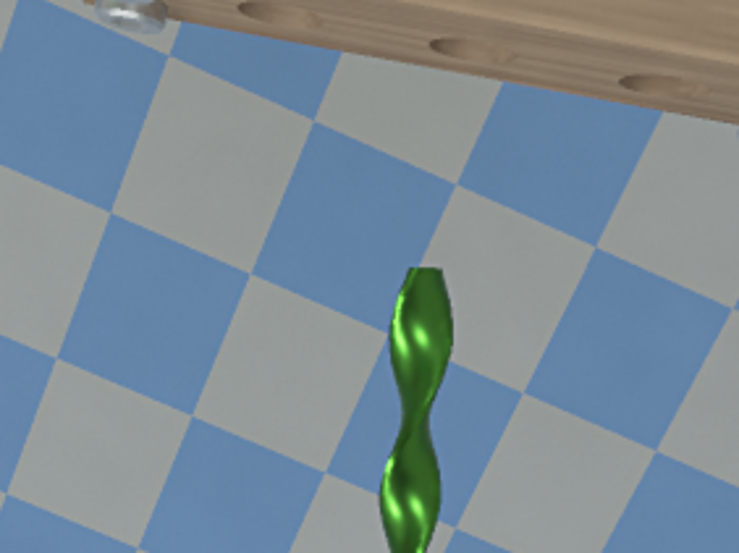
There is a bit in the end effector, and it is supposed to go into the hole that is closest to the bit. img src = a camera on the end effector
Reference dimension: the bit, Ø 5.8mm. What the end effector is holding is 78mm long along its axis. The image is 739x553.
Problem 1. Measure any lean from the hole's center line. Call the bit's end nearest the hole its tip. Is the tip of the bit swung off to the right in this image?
No.
